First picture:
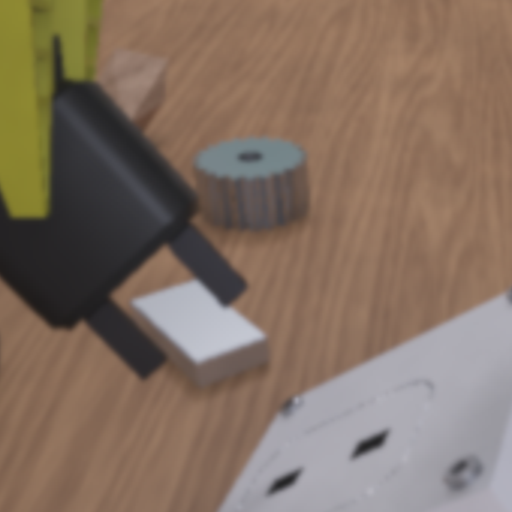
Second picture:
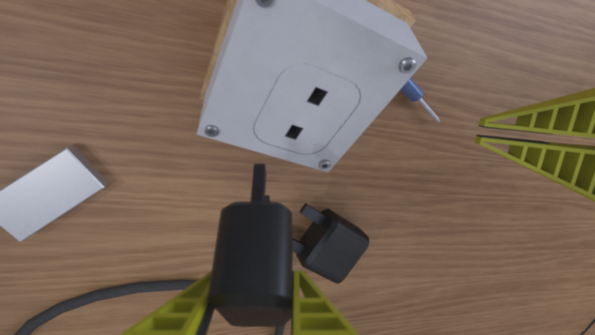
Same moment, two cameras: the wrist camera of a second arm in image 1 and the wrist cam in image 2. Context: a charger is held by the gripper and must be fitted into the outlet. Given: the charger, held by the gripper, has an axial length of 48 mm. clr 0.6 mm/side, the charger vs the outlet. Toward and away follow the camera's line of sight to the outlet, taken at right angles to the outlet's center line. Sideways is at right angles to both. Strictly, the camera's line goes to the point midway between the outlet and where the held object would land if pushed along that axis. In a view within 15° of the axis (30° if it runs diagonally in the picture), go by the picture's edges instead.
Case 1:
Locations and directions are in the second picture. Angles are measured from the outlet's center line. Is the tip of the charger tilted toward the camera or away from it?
toward

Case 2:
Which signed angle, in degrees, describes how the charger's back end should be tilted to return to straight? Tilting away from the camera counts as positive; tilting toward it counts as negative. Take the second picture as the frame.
-5°

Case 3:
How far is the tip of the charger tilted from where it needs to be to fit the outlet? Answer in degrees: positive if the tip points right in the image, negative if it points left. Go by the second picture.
+3°

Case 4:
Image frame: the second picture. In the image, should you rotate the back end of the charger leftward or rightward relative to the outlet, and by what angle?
Rightward, 3°

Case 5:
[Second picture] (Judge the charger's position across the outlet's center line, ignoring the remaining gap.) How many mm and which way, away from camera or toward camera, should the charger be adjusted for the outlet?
7.3 mm toward the camera.

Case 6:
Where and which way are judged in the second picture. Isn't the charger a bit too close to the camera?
No

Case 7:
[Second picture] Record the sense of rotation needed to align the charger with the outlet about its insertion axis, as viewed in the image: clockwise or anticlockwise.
clockwise

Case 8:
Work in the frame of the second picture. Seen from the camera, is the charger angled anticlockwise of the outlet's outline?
Yes
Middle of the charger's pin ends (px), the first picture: (196, 333)
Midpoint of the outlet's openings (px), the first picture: (325, 463)
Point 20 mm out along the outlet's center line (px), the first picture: (260, 385)
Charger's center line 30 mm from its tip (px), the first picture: (83, 216)
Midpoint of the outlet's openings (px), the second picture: (304, 115)
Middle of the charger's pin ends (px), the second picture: (263, 184)
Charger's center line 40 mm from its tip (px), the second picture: (255, 290)
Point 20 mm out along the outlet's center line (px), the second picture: (308, 148)
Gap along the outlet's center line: 31.2 mm
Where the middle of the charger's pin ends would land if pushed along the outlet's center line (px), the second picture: (264, 129)
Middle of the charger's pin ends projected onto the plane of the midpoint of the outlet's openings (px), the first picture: (292, 448)

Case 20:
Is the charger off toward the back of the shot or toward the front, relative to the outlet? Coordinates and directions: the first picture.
Toward the back

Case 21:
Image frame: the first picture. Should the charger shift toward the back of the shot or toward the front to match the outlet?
Toward the front

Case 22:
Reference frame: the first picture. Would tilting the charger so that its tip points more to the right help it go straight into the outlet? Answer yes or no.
no

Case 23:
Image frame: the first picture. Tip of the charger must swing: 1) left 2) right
1
